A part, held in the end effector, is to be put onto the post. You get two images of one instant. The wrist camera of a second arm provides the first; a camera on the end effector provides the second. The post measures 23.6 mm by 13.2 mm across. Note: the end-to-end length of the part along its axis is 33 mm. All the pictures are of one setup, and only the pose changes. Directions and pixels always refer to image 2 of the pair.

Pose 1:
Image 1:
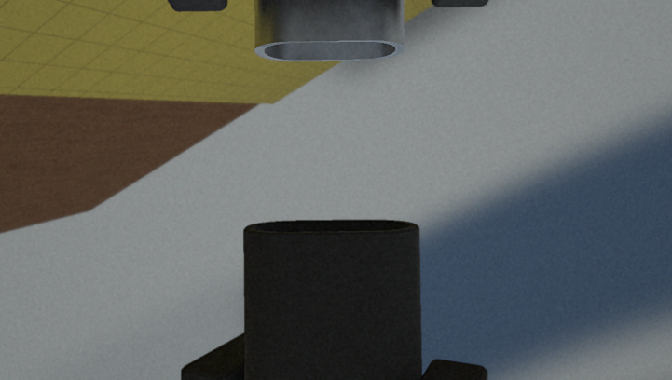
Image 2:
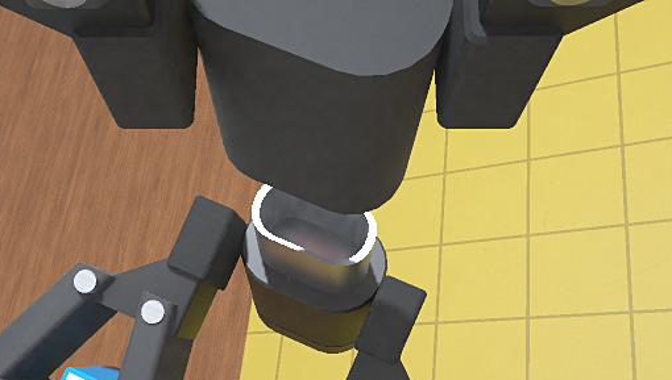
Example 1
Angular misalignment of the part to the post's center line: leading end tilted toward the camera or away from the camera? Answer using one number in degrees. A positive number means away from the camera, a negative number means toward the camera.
0
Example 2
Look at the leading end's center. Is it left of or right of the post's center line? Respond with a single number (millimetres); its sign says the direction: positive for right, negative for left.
0.1
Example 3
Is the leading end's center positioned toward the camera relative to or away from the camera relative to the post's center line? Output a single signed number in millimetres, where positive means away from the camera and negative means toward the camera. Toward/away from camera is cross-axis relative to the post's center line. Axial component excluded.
-0.1
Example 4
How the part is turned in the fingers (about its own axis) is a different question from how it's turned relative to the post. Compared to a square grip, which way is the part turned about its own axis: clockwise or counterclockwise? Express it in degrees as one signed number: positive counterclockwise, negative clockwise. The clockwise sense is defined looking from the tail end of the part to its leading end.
-24
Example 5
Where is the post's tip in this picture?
[313, 220]

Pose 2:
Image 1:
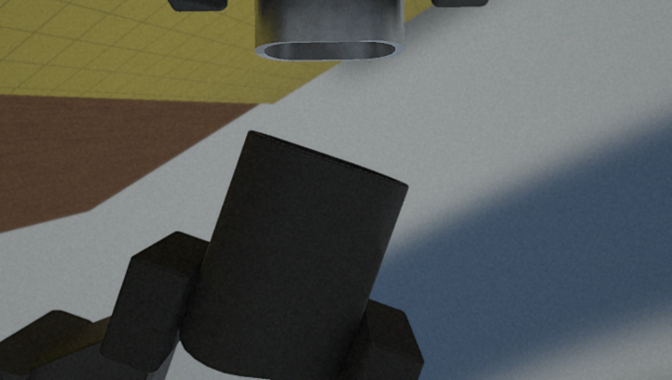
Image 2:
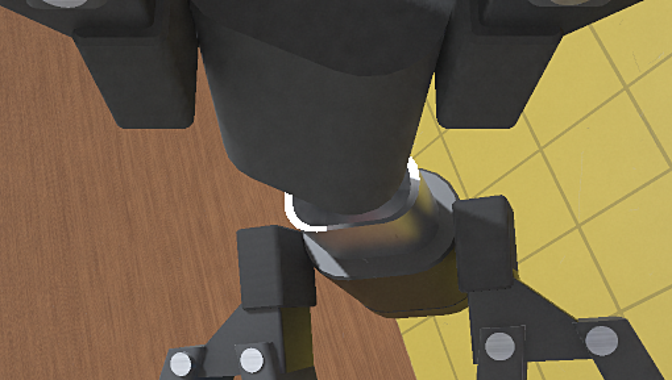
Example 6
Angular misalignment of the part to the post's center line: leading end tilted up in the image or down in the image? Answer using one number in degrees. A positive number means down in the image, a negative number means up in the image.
3
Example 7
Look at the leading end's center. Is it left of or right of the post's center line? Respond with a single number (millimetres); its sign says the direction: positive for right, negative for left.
0.0
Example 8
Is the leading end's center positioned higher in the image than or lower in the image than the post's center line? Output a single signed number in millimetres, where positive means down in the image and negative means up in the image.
-0.4
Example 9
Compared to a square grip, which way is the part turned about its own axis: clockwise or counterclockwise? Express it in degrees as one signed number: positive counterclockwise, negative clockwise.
-25
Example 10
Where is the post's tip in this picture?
[349, 190]
